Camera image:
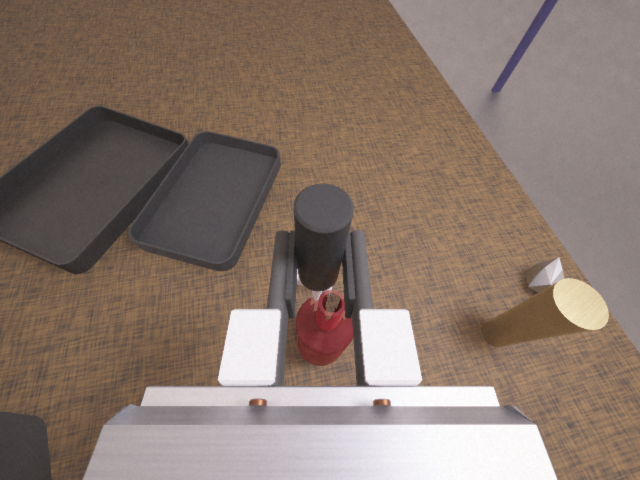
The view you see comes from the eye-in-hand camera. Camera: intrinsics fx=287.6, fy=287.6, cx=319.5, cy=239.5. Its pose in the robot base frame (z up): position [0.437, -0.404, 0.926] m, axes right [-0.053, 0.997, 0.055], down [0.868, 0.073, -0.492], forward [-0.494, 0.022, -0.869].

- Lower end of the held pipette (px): (316, 298)
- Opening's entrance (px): (332, 302)
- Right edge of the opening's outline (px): (342, 304)
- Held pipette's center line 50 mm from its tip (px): (318, 265)
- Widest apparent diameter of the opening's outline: 20 px
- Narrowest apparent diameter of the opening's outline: 19 px
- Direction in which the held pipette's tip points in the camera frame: [-0.04, 0.49, 0.87]
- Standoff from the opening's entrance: 0.0082 m
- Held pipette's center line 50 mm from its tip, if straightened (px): (320, 265)
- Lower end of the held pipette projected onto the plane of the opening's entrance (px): (315, 302)

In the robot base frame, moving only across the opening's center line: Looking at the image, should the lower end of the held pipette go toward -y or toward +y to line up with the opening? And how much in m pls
+y, 0.0109 m

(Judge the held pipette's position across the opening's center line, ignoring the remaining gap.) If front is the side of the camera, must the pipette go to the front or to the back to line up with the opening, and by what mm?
To the back, 2.6 mm.

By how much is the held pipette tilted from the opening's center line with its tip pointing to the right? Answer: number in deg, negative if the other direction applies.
1

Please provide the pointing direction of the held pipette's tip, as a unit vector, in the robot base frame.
[0.00, 0.02, -1.00]

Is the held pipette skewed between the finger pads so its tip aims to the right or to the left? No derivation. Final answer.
Left

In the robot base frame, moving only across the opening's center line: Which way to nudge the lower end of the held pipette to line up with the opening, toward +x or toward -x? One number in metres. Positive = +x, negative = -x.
-0.0008

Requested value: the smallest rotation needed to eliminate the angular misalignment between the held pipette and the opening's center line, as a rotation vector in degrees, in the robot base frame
[-1, 0, 0]
